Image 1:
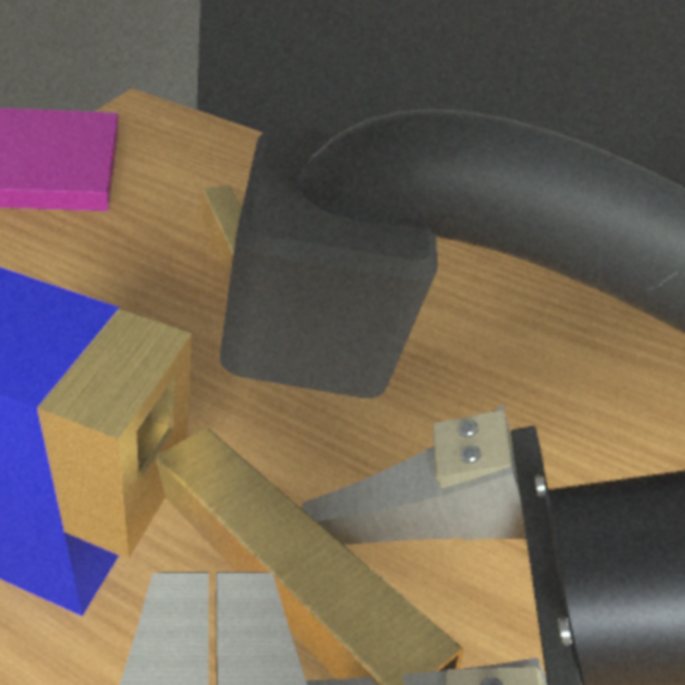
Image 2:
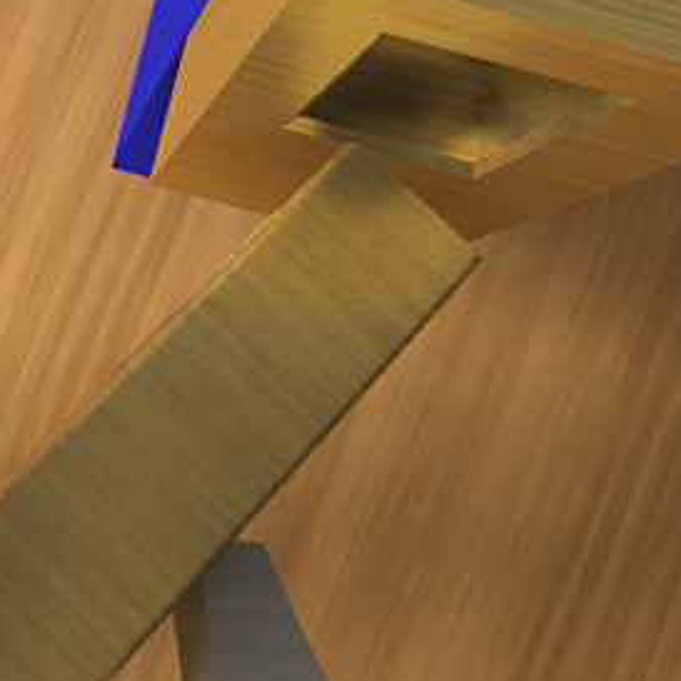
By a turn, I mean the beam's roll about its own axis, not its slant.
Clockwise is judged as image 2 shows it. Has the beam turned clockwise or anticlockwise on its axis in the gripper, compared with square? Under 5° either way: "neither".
clockwise

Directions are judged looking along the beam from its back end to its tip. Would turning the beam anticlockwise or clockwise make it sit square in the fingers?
anticlockwise
